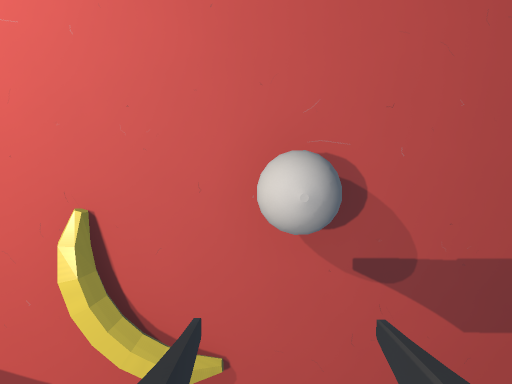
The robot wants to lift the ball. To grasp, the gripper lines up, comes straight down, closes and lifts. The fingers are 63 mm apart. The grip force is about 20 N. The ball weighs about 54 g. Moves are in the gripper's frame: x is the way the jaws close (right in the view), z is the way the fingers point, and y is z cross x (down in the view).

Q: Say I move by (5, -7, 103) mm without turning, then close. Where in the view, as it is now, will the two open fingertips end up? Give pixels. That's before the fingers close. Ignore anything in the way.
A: (236, 237) and (330, 237)

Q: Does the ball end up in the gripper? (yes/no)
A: no
